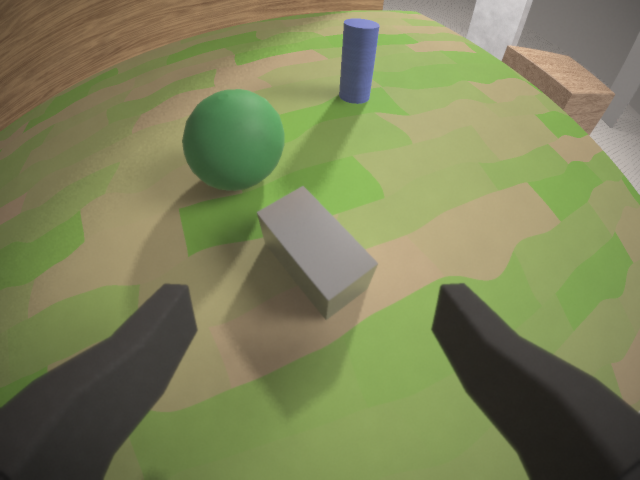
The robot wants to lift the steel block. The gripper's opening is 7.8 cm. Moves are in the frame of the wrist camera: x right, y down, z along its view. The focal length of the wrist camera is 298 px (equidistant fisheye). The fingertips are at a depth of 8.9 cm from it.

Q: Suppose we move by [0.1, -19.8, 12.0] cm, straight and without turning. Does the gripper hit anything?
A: Yes.
